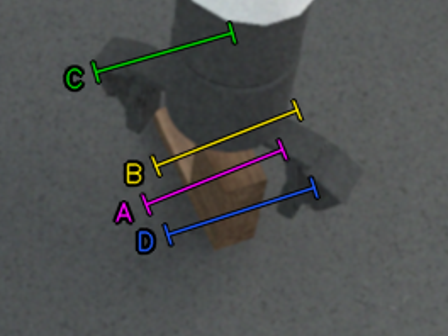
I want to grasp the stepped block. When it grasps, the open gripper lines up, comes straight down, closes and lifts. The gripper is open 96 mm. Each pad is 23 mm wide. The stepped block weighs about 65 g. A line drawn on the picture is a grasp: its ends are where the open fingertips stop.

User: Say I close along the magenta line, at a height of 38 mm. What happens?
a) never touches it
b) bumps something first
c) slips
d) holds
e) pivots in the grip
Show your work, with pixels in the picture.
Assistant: Open fingertips: (146, 204) and (282, 149)
Way in: clear.
The fingers overlap it by 35 mm from their tips.
Width at the pads: 28 mm
Once gripped, the pads press on it head-on.
Weight: about 65 g
Center of mass: (218, 178), 2 mm horizontally from the middle of where it's gripped
The pads can hold that.
Answer: d
